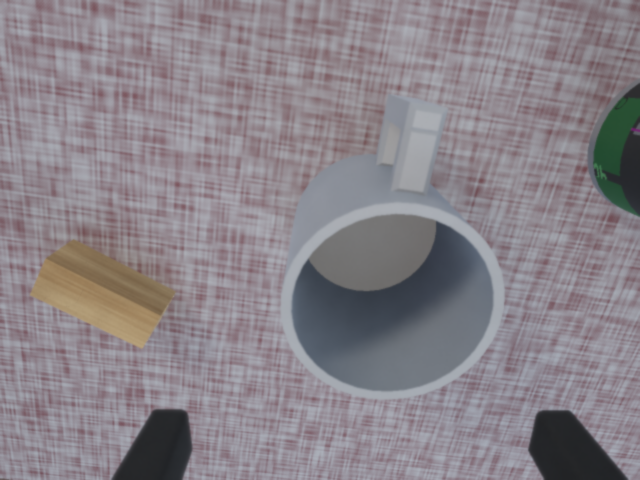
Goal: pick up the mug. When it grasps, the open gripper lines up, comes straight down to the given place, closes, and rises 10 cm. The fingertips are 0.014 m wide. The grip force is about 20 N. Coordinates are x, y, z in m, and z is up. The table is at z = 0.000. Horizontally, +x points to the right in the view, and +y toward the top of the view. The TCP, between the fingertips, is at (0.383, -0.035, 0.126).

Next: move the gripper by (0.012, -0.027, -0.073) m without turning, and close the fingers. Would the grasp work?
No.

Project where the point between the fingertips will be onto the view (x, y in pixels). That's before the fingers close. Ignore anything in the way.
(373, 347)

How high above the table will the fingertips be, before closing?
0.052 m
